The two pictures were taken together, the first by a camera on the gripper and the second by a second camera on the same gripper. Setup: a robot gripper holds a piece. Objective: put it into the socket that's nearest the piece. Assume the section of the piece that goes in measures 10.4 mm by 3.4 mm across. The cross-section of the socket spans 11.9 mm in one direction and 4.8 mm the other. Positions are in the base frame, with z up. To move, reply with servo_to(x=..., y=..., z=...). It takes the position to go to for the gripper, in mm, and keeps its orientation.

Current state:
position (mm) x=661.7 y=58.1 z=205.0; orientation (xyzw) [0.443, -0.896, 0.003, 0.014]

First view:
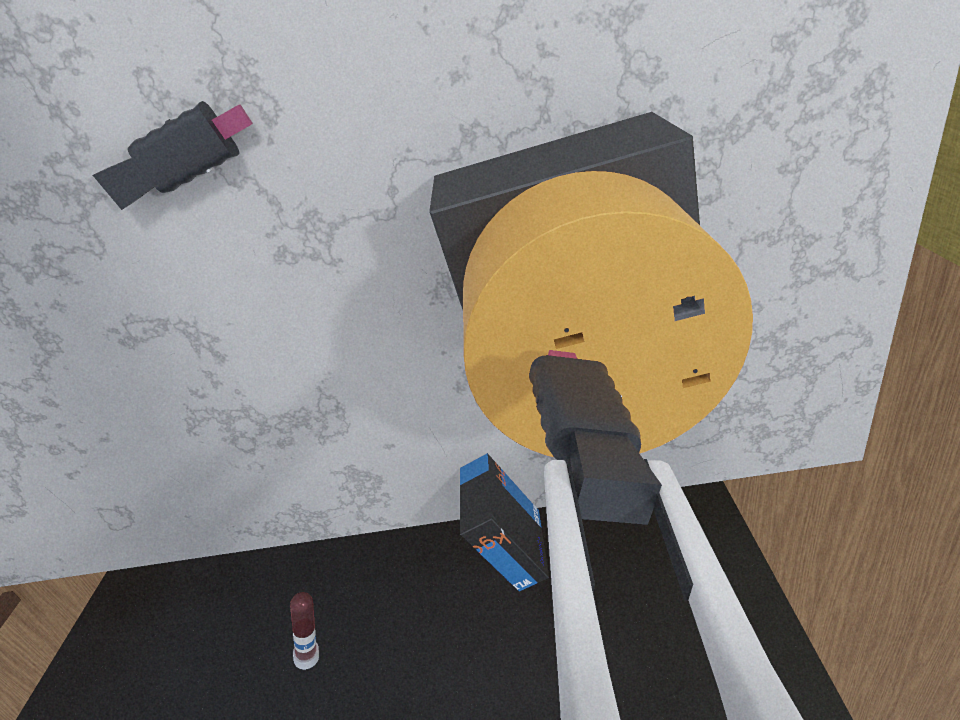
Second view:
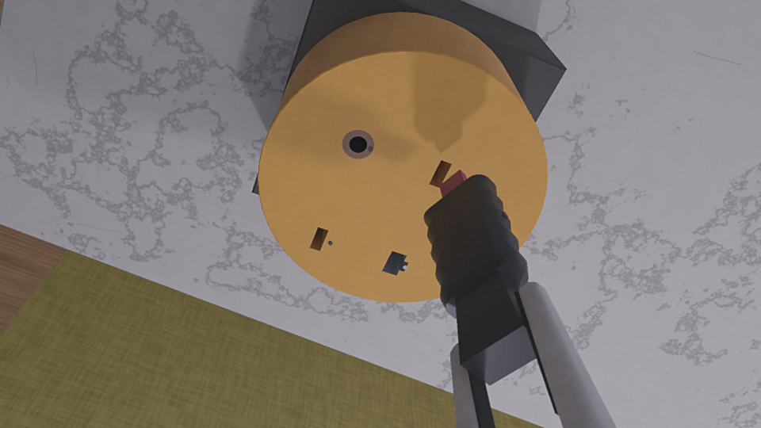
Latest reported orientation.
[0.443, -0.896, 0.003, 0.014]
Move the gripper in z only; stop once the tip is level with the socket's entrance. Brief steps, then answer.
Now at x=661.7 y=58.1 z=205.0
Move by x=0.0 y=0.0 z=-11.5
x: 661.7 + 0.0 = 661.7
y: 58.1 + 0.0 = 58.1
z: 205.0 - 11.5 = 193.5
Answer: servo_to(x=661.7, y=58.1, z=193.5)
